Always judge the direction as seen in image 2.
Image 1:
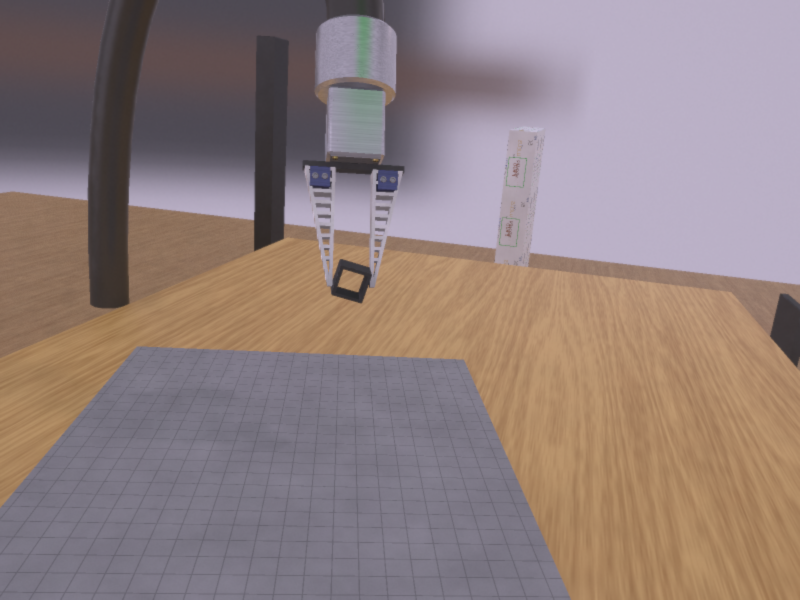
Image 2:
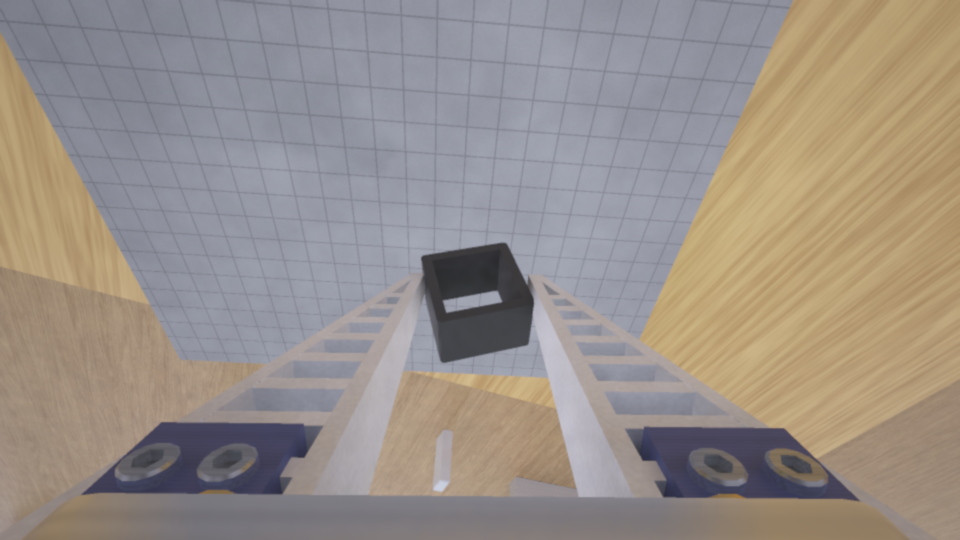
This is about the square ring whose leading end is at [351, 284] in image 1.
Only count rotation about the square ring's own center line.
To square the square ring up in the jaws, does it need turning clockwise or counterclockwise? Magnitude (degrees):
clockwise, 15°
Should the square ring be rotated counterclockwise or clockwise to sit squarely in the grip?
clockwise
